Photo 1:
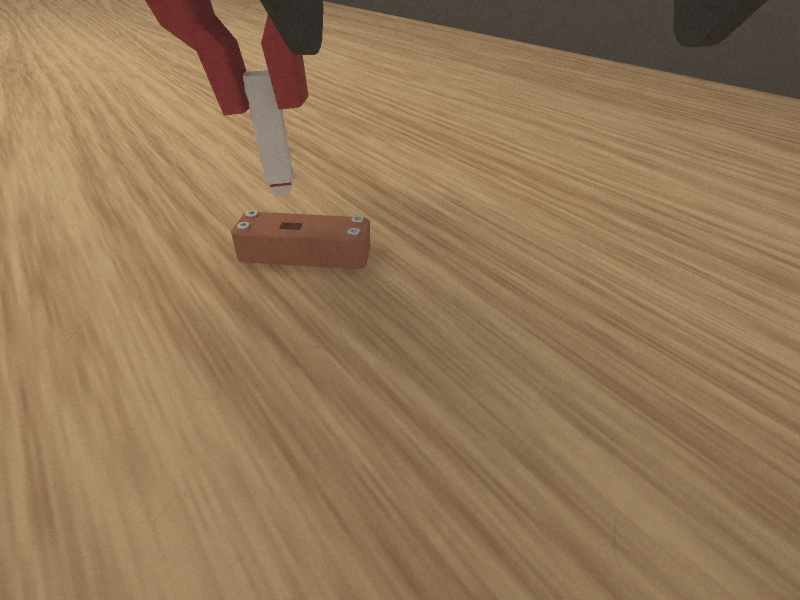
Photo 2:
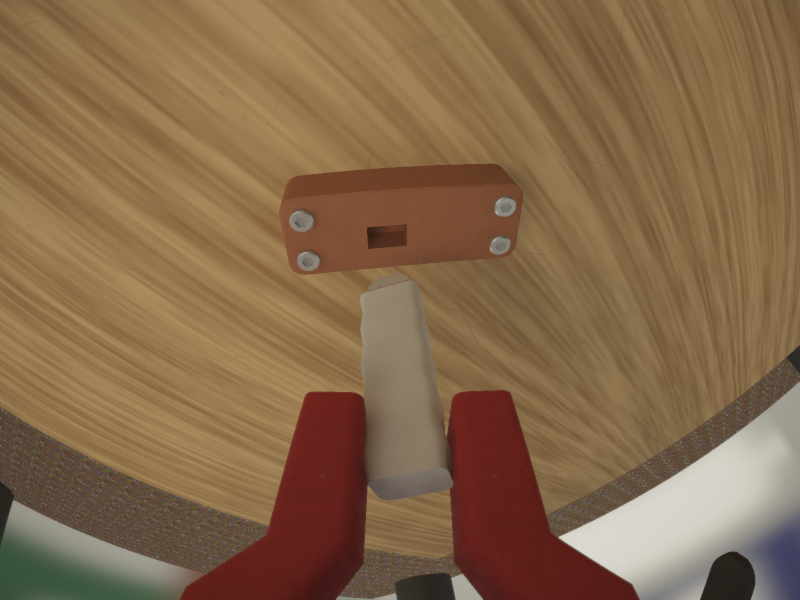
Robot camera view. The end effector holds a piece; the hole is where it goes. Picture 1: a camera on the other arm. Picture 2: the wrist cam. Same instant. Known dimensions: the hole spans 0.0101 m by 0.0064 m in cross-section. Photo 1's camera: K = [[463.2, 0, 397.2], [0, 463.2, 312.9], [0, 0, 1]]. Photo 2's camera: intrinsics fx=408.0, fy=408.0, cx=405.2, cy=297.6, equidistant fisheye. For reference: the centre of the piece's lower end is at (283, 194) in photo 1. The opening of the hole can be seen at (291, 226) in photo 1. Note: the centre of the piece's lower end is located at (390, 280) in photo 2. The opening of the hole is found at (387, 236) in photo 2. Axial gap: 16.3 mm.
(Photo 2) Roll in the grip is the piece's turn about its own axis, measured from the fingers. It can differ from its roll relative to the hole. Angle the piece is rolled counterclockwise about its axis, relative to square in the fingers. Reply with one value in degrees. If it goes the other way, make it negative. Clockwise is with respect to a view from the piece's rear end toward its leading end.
+15
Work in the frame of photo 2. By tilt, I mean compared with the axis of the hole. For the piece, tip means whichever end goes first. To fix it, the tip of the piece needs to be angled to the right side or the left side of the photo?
It needs to be angled to the left side.
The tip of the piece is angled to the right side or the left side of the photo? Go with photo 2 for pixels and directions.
It is angled to the right side.
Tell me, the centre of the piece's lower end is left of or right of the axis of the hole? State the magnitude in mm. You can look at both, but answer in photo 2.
Left, 1.2 mm
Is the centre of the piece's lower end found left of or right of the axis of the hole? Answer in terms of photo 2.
Left
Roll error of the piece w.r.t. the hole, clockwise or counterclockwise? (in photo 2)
Counterclockwise
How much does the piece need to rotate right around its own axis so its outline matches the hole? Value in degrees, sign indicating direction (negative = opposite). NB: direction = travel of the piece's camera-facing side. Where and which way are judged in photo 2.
+15
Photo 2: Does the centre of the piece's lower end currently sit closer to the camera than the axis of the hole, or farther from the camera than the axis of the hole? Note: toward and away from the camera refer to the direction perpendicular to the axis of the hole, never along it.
Farther
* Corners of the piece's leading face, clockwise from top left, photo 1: (277, 193), (288, 192), (288, 195), (277, 196)
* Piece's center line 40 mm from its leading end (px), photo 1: (263, 97)
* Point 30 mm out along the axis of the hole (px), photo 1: (281, 162)
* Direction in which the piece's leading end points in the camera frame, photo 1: [0.03, 0.78, 0.63]
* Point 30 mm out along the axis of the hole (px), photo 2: (402, 314)
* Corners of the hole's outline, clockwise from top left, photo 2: (366, 227), (406, 224), (407, 245), (368, 249)
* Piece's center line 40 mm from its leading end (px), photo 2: (406, 436)
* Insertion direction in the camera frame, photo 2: [-0.14, -0.63, 0.77]
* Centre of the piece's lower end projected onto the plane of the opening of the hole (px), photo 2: (383, 242)
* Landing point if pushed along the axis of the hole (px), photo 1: (287, 227)
